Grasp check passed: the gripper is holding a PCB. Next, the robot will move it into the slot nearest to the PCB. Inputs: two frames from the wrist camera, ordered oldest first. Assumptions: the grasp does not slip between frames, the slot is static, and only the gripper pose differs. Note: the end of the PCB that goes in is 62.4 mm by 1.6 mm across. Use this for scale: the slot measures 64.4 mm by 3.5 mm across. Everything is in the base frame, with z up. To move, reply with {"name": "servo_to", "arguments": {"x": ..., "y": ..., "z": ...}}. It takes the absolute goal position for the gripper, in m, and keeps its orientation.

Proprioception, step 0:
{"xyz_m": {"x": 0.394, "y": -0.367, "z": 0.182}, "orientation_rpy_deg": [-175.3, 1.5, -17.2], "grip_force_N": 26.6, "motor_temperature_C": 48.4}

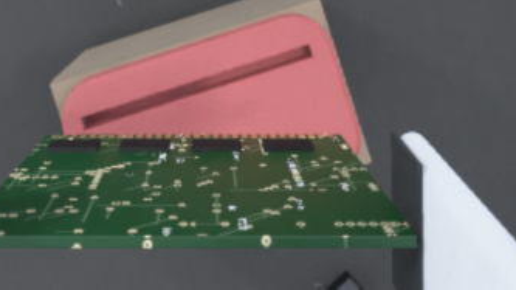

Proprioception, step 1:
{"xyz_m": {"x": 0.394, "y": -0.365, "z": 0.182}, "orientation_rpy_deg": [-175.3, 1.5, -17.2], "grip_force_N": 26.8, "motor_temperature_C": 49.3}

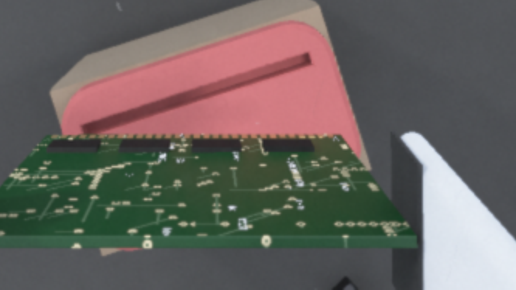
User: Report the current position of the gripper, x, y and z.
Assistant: {"x": 0.394, "y": -0.365, "z": 0.182}

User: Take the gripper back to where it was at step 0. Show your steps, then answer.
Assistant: Now at {"x": 0.394, "y": -0.365, "z": 0.182}
Move by {"x": 0.000, "y": -0.002, "z": 0.000}
x: 0.394 + 0.000 = 0.394
y: -0.365 - 0.002 = -0.367
z: 0.182 + 0.000 = 0.182
Answer: {"name": "servo_to", "arguments": {"x": 0.394, "y": -0.367, "z": 0.182}}
